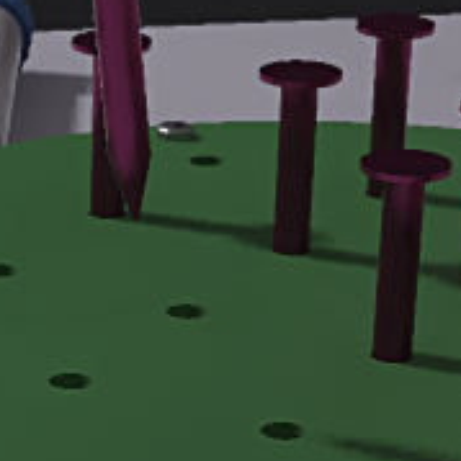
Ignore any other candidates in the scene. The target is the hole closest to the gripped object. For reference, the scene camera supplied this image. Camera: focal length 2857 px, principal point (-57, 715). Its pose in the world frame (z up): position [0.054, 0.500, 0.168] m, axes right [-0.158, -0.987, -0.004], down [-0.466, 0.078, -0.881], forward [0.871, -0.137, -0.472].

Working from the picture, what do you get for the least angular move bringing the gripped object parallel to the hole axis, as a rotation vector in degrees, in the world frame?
[7, 0, 0]
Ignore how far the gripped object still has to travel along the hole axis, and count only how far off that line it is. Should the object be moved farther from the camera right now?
Yes
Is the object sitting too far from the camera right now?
No
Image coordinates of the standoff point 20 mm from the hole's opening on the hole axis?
(73, 242)
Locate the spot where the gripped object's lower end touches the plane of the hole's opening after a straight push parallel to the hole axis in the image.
(130, 399)
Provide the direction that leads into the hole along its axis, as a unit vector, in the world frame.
[0.00, 0.00, -1.00]
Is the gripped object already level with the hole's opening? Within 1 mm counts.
No
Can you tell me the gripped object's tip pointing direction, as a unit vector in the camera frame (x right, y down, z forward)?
[0.12, 0.87, 0.48]
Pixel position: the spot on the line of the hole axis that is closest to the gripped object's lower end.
(73, 203)
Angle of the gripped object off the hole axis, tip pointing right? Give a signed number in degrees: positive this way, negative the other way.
6.6
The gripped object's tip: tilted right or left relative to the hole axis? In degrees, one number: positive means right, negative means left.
6.6
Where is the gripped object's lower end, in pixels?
(135, 219)
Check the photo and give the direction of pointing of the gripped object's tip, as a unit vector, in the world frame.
[0.00, -0.12, -0.99]
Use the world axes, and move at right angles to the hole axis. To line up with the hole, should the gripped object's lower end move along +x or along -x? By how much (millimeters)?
8.1 mm +x
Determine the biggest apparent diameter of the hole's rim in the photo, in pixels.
44
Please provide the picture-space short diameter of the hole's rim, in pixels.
16
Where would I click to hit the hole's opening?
(70, 381)
